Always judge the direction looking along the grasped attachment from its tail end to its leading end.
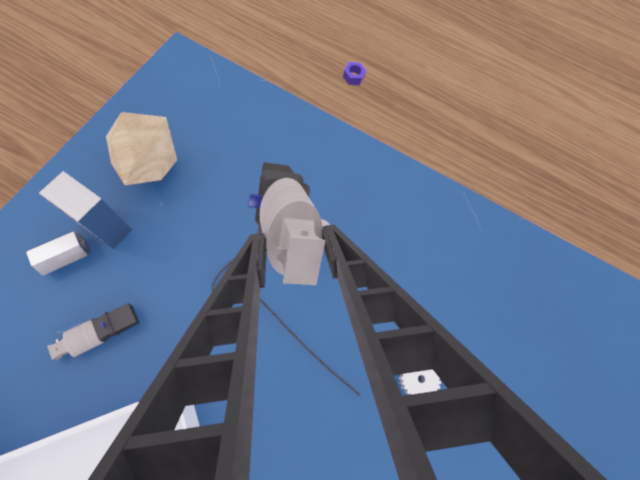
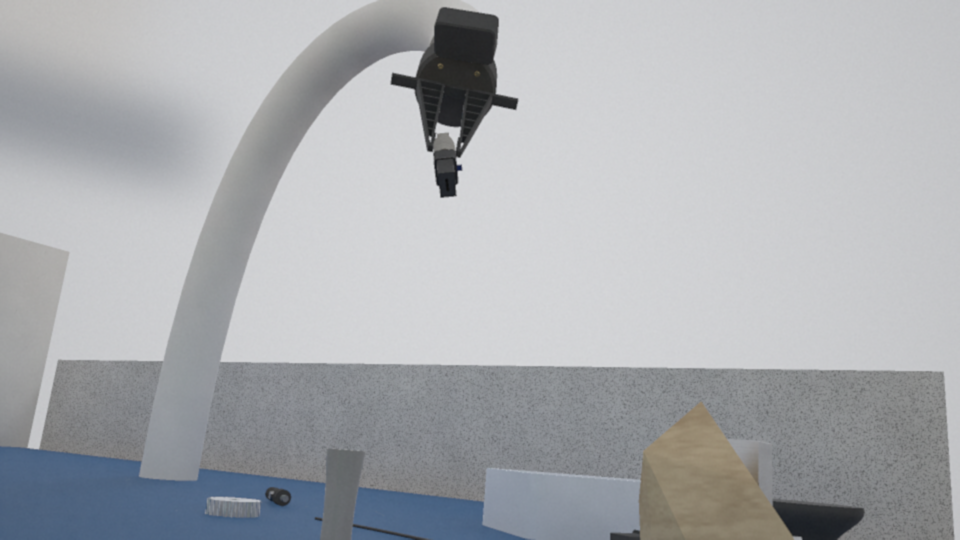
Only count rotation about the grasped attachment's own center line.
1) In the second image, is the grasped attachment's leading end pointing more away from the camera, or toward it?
toward
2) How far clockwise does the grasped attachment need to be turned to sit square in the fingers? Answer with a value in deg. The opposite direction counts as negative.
-16
